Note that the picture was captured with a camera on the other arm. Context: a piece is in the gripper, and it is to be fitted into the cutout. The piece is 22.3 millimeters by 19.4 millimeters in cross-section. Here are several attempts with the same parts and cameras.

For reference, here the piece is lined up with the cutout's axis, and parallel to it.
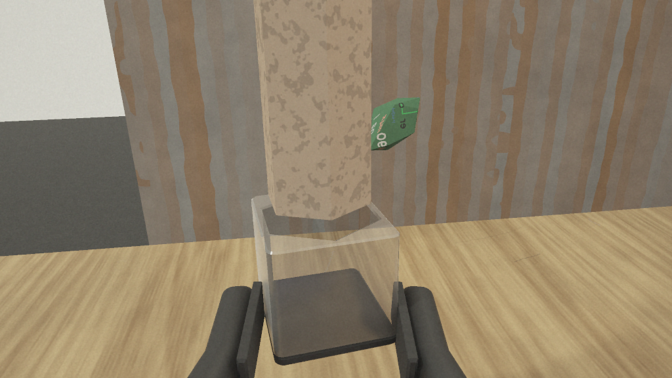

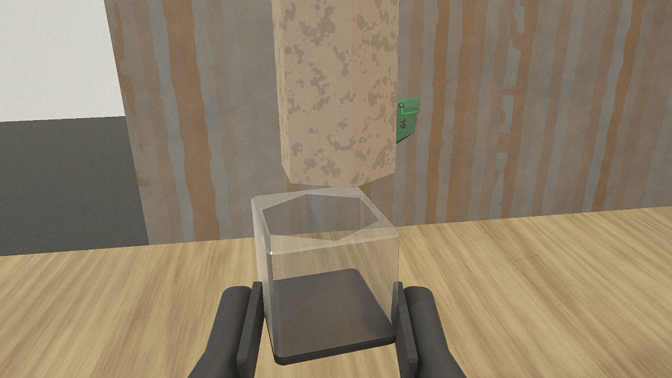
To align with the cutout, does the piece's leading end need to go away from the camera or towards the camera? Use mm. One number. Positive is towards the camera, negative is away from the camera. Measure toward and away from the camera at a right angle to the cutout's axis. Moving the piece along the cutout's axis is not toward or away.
-6.4

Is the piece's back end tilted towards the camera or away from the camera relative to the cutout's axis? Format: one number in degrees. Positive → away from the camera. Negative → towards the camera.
0

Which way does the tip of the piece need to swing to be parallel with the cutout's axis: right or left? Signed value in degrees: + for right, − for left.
0

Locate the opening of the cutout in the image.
[318, 213]

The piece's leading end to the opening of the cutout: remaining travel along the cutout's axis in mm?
12.0 mm

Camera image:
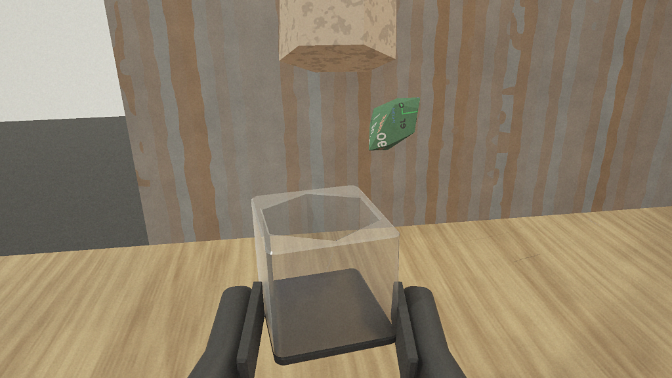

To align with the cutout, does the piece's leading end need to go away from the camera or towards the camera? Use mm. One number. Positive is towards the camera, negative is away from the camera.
1.1

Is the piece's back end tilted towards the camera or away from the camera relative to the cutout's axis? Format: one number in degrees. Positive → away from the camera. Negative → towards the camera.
20

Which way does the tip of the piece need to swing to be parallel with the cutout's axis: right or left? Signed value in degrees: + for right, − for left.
2

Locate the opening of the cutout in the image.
[318, 213]

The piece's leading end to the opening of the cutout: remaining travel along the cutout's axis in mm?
31.2 mm

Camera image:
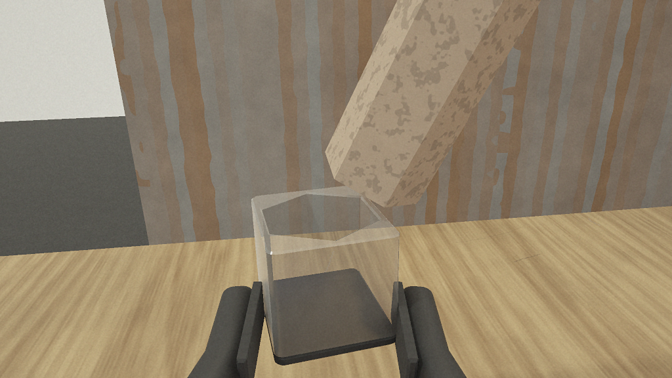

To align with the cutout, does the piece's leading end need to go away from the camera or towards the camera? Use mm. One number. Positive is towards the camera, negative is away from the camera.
3.1

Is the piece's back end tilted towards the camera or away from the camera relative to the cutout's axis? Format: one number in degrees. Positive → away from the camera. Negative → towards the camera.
-8

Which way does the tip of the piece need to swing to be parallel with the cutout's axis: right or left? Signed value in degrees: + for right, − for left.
25

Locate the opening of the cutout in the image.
[318, 213]

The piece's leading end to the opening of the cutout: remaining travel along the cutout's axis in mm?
6.7 mm

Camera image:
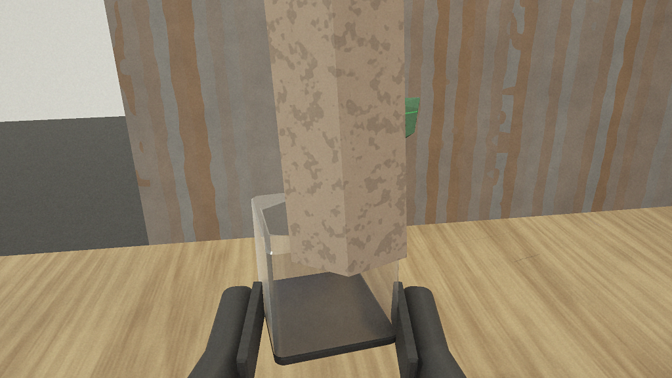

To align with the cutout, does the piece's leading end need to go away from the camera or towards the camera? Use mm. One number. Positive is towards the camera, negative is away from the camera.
-16.3

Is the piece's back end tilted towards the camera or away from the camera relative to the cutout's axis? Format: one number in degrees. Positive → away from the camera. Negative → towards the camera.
0

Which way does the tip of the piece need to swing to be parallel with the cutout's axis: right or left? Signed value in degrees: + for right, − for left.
-2

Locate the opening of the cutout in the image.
[318, 213]

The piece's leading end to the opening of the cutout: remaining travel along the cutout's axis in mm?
0.9 mm

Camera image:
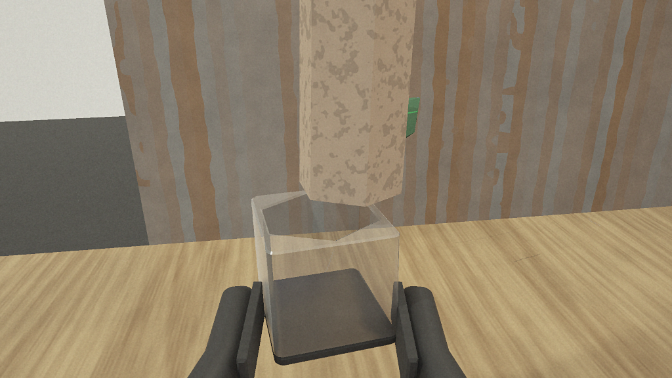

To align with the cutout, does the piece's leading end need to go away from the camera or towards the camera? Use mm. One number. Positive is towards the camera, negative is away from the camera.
2.8

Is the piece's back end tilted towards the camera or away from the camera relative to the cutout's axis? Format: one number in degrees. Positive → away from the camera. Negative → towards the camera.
1

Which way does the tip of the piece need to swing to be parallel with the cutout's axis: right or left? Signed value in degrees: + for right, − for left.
3

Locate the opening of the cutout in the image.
[318, 213]

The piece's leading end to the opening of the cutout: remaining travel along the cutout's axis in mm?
4.6 mm
